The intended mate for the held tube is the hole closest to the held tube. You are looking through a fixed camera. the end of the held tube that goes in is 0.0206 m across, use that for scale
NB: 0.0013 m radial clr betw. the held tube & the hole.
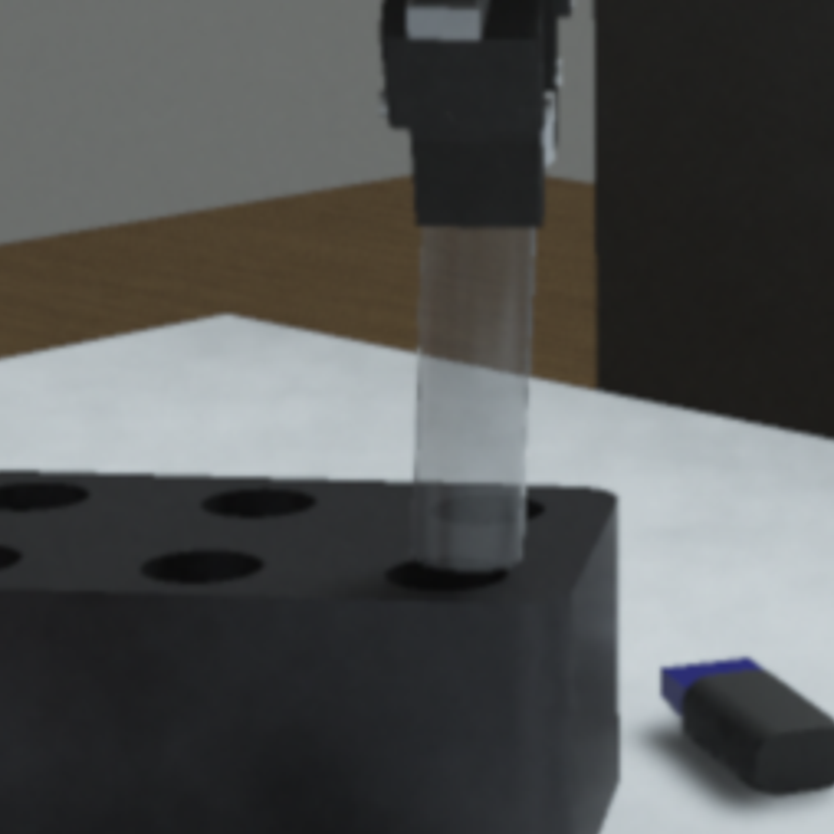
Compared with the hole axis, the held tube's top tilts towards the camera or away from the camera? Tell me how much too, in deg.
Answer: 0°
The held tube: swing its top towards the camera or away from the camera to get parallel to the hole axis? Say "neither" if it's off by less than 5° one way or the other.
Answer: neither
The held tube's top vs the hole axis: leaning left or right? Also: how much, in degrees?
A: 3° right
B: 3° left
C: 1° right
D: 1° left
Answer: A
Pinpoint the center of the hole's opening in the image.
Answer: (446, 574)
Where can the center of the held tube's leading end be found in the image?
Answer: (466, 559)
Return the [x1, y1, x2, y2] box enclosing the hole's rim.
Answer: [383, 557, 508, 591]
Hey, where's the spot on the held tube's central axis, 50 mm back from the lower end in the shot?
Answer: (476, 296)
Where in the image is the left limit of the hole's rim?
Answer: (383, 575)
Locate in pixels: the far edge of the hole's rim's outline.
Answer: (446, 557)
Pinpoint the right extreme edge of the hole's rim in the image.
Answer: (508, 572)
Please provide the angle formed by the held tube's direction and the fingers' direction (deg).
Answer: 15°
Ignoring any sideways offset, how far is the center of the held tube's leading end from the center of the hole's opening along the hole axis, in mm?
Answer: 3 mm
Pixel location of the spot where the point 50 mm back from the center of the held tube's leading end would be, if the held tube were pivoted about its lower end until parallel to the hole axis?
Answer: (461, 296)
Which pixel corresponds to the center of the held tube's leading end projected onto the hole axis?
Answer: (445, 559)
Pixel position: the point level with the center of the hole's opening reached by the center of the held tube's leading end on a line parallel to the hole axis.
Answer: (466, 574)
